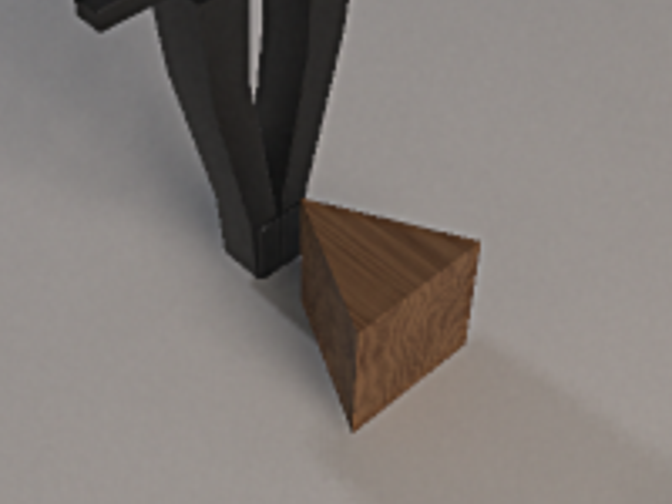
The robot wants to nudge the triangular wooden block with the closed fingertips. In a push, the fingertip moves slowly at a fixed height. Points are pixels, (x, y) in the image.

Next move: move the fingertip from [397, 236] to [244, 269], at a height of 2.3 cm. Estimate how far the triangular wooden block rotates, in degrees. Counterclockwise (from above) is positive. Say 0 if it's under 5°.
30
